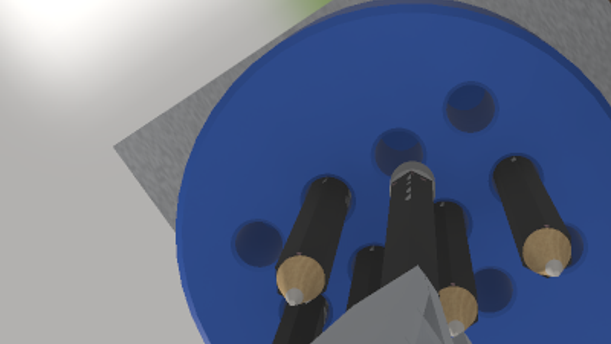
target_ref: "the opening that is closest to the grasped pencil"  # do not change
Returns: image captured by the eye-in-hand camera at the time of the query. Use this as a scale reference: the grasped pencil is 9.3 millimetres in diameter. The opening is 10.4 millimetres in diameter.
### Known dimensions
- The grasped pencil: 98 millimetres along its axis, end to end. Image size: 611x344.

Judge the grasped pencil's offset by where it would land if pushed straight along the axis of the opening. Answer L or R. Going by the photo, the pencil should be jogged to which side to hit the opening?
L
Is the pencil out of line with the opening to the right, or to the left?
right
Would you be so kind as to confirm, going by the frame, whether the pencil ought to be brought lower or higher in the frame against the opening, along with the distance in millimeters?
Higher, 4.5 mm
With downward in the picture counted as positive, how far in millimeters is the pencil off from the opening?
+4.5 mm
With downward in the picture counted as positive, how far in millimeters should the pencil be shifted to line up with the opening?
-4.5 mm
